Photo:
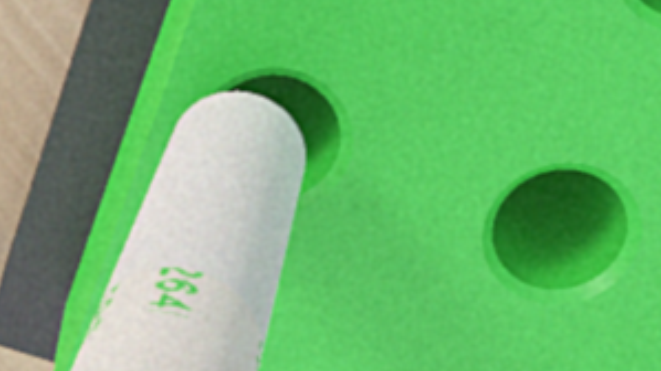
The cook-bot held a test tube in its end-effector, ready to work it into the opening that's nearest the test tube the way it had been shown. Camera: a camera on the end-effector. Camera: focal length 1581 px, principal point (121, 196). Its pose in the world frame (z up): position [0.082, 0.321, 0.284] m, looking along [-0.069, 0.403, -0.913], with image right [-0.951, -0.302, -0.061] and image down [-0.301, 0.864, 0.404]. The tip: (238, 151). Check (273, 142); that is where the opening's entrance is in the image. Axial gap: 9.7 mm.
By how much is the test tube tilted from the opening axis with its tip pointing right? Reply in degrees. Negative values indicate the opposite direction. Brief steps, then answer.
Tip at (238, 151)
50 mm back along its center line: (175, 345)
If it were straight, that would be at (241, 336)
The difference has a component of 66.5 px left
At about 9.73 px/mm, that's 66.5 / 9.73 = 6.8 mm
Its tail end leans asin(6.8 / 50) = 8° that way, so its tip points right
So: 8
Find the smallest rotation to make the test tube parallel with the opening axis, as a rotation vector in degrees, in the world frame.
[4, -7, 0]
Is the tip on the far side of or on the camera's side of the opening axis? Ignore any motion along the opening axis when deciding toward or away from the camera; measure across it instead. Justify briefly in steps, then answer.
Tip at (238, 151), opening at (273, 142)
Gap along the axis ≈ 9.7 mm
Pushed straight in, it lands at (238, 125)
Its miss has a component of 19.0 px towards the camera
Scale that way ≈ 6.78 px/mm
Offset = 19.0 / 6.78 = 2.8 mm
So: Camera's side
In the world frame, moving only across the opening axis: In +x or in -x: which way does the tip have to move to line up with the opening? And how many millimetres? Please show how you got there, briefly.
Move right ≈ 4.7 mm, along [-0.93, -0.37, 0.00]
Move away from the camera ≈ 2.8 mm, along [-0.37, 0.93, 0.00]
x: 4.7 × -0.93 + 2.8 × -0.37 = -5.4 mm
So: -x, 5.4 mm
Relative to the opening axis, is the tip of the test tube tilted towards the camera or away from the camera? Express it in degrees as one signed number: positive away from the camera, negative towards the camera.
-1
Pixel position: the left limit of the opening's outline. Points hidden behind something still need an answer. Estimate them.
(204, 145)
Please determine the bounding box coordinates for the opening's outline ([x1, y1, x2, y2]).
[205, 78, 341, 204]
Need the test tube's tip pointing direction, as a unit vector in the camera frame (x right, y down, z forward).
[0.20, -0.43, 0.88]
